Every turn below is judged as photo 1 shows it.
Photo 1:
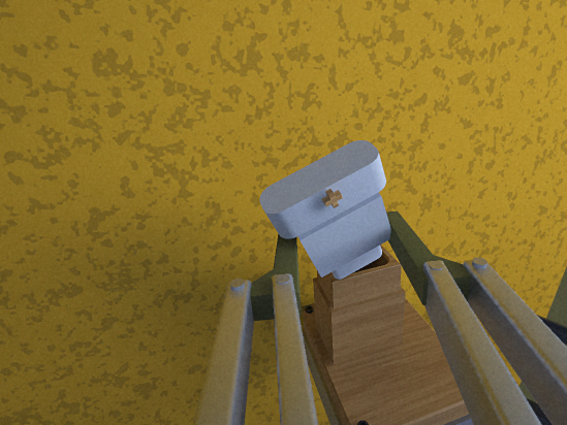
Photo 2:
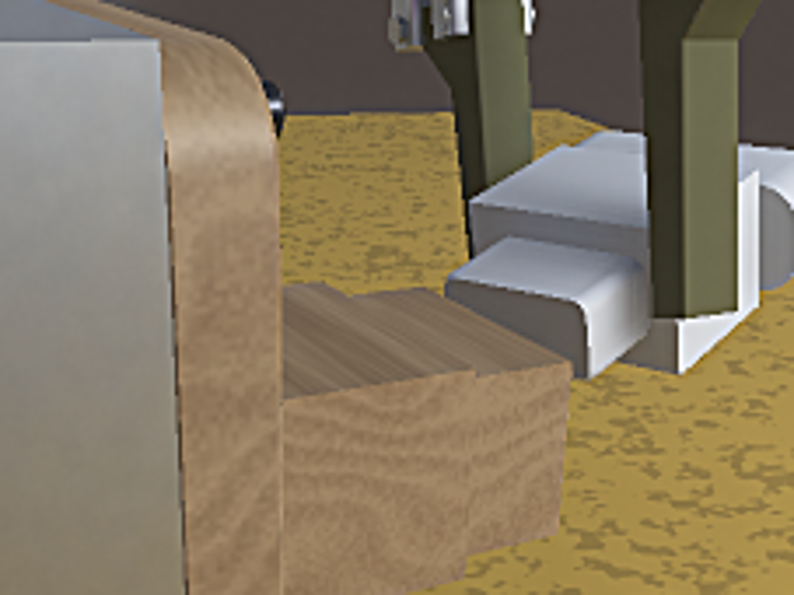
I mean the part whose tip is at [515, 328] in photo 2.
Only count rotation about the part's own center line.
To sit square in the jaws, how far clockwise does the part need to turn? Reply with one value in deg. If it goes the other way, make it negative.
16
